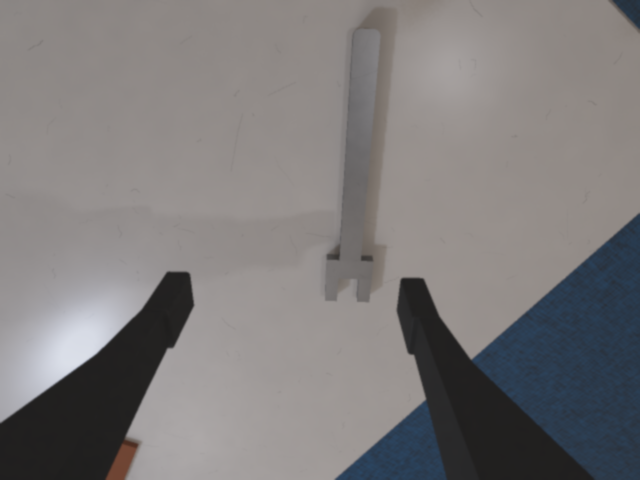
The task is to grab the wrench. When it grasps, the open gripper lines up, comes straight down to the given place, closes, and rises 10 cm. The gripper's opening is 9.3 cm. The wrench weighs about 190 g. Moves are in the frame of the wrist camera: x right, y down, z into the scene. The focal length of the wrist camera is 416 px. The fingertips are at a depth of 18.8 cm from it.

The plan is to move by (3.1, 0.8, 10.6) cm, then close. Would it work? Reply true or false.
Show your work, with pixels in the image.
Open fingertips: (281, 283) and (413, 286)
Their height above the table: 0.5 cm
Way in: clear.
The fingers overlap it by 0.4 cm from their tips.
Width at the pads: 3.1 cm
Once gripped, the pads press on it head-on.
Weight: about 190 g
Center of mass: (354, 195), 6.5 cm horizontally from the middle of where it's gripped
The pads can hold that.
Answer: true
